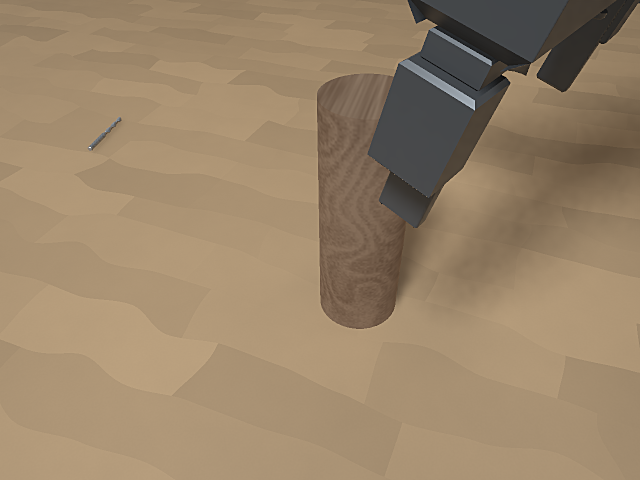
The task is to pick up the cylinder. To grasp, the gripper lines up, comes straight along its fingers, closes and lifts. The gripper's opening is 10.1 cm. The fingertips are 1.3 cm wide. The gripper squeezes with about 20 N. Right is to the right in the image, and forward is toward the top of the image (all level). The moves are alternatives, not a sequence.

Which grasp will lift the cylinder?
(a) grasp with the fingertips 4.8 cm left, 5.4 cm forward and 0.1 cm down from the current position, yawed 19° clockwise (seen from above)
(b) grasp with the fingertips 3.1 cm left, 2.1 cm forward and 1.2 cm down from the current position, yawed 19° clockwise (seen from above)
(b)

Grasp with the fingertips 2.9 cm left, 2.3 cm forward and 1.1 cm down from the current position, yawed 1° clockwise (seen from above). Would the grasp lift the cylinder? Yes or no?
Yes

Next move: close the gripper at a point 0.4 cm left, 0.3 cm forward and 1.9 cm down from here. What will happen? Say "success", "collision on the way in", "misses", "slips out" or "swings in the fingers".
misses
